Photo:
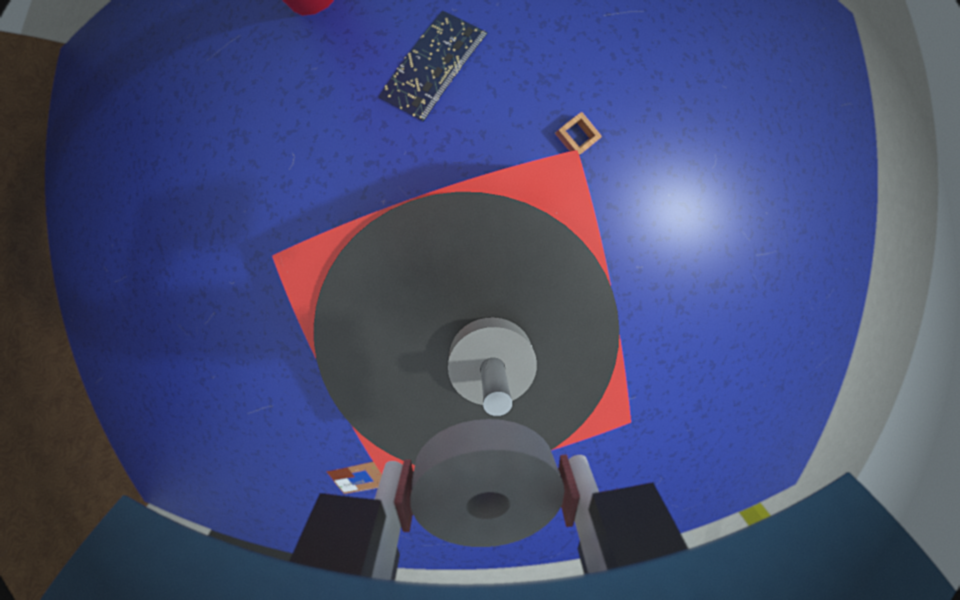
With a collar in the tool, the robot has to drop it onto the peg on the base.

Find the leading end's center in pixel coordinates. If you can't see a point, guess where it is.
[484, 473]
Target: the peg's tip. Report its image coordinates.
[497, 404]
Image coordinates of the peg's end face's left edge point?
[483, 405]
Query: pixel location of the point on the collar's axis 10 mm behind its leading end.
[487, 497]
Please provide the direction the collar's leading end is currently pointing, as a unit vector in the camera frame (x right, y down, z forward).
[-0.07, -0.26, 0.96]
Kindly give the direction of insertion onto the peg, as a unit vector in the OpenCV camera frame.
[-0.04, -0.27, 0.96]
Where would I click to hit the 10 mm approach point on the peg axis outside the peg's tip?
[499, 418]
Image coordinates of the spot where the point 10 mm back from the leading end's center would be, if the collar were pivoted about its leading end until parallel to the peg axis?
[486, 498]
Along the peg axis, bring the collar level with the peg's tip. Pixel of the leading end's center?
[480, 404]
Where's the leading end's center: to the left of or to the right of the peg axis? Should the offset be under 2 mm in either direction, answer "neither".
Left
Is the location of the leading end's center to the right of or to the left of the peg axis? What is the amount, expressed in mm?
Left, 6.9 mm
